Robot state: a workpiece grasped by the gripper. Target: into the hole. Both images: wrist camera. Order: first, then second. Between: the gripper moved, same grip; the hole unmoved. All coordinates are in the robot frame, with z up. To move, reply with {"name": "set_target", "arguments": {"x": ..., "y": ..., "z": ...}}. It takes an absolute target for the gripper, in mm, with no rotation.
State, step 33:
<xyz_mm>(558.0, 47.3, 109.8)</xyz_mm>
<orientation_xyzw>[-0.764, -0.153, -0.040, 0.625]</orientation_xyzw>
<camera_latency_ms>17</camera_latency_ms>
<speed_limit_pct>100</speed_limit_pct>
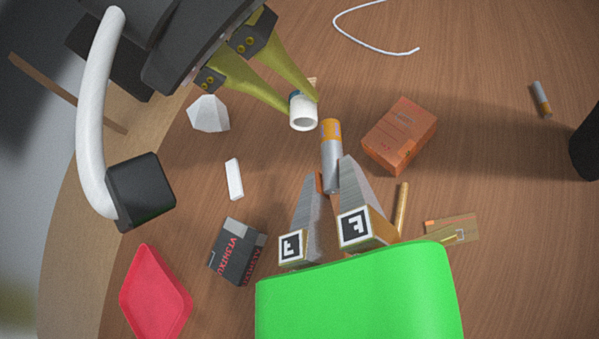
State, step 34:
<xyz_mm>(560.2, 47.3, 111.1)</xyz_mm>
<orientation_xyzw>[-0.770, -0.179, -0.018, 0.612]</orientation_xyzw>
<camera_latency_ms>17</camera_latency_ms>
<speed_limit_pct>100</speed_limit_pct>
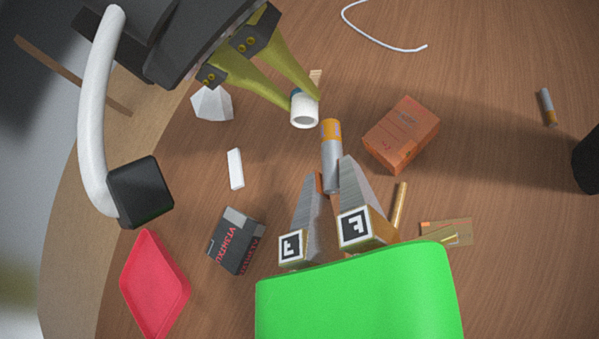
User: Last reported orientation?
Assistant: [-0.770, -0.179, -0.018, 0.612]
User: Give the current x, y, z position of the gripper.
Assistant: (560.2, 47.3, 111.1)
